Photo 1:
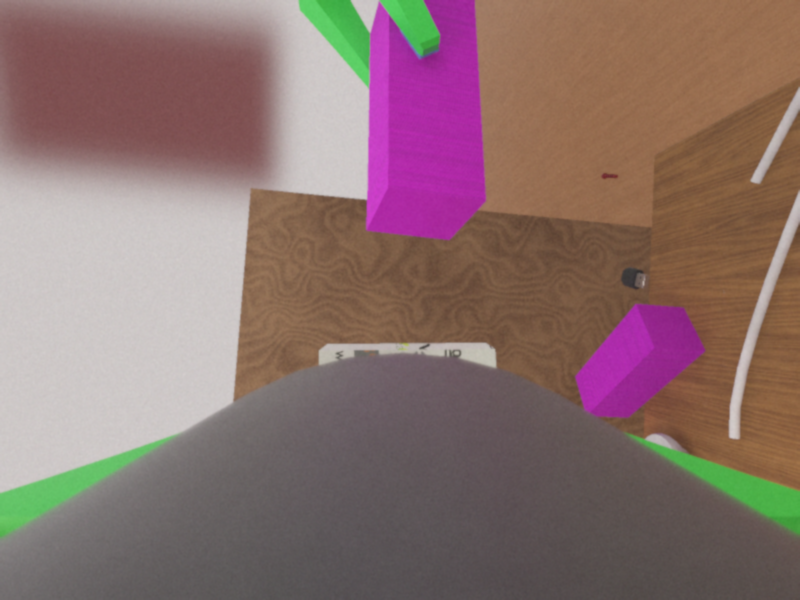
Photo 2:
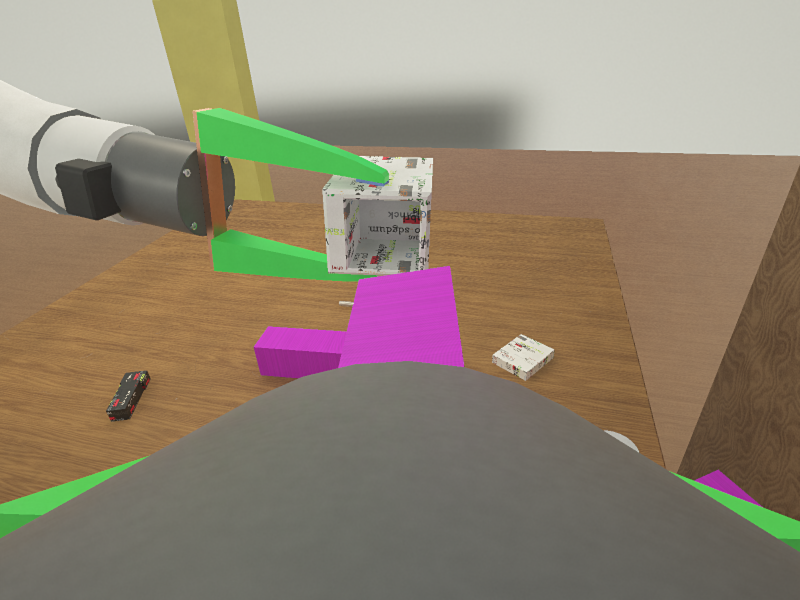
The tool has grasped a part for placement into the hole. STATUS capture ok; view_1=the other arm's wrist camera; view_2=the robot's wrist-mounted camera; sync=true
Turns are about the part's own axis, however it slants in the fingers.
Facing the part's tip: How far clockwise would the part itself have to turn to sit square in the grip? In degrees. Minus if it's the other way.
-11

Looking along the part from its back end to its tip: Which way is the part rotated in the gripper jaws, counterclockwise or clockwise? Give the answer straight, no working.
Counterclockwise

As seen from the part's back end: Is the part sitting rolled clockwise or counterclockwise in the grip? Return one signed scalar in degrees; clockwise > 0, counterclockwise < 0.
-11

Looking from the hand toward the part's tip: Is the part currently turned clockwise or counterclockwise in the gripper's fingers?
Counterclockwise
